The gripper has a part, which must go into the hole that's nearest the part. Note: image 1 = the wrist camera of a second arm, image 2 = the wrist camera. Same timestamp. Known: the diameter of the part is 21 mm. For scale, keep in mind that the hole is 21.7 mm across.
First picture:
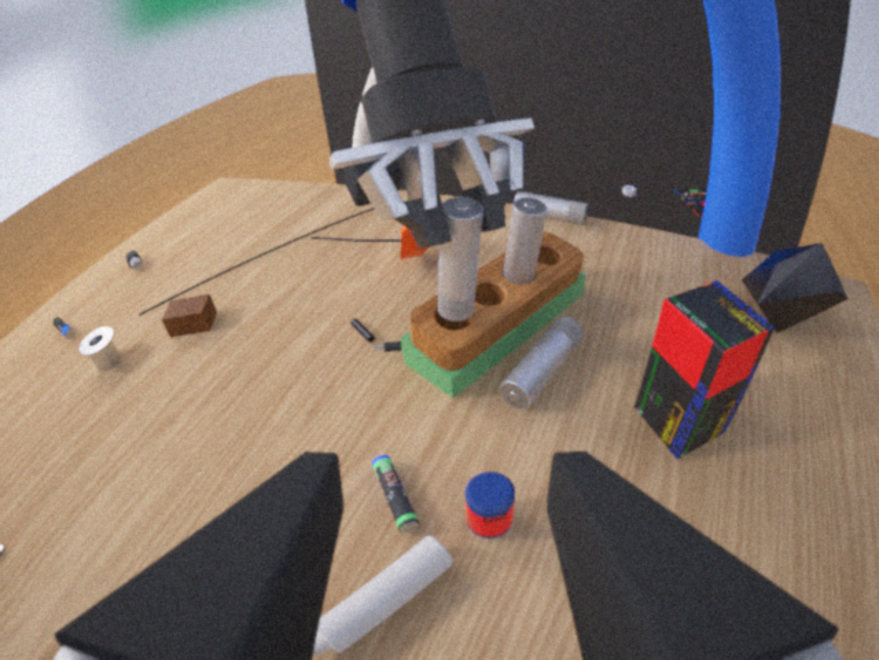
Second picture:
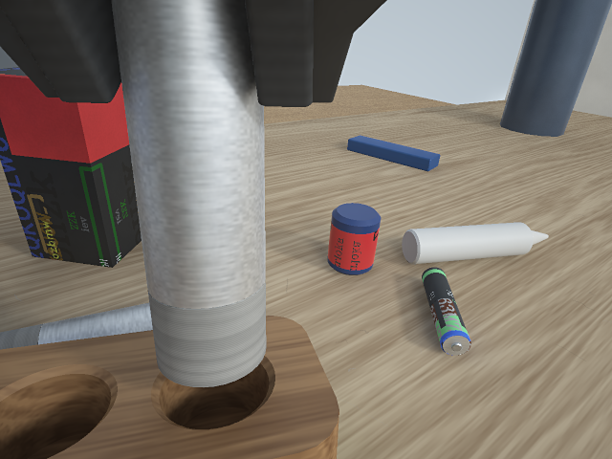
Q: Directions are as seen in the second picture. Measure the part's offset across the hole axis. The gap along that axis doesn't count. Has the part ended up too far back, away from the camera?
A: Yes
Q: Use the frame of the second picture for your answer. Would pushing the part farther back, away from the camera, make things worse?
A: Yes
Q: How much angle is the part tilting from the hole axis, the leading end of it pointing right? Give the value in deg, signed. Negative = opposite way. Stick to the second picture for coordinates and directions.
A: 0
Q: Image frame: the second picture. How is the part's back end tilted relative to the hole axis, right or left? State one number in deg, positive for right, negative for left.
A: 0
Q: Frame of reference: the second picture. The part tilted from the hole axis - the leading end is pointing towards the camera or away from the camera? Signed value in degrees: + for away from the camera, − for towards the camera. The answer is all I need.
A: 0
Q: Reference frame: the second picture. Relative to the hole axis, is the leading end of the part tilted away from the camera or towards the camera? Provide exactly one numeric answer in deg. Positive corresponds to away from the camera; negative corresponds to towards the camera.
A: 0
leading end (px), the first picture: (455, 308)
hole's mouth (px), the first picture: (454, 315)
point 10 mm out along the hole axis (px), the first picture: (454, 303)
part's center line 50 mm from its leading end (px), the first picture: (459, 239)
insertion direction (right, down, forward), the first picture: [-0.03, 0.68, 0.73]
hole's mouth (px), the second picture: (215, 380)
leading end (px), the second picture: (213, 350)
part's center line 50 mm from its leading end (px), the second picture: (195, 82)
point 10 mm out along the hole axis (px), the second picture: (212, 338)
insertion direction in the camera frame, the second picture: [-0.02, 0.94, 0.33]
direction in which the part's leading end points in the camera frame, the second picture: [-0.03, 0.94, 0.33]
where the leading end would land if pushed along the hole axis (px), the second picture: (215, 376)
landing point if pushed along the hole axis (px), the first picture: (455, 316)
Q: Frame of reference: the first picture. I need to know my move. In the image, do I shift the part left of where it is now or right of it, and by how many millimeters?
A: Left of it, 0.7 mm
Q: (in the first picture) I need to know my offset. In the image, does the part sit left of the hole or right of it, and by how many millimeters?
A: Right of it, 0.7 mm
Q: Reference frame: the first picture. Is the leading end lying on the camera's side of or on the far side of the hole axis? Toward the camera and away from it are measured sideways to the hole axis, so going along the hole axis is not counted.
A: camera's side
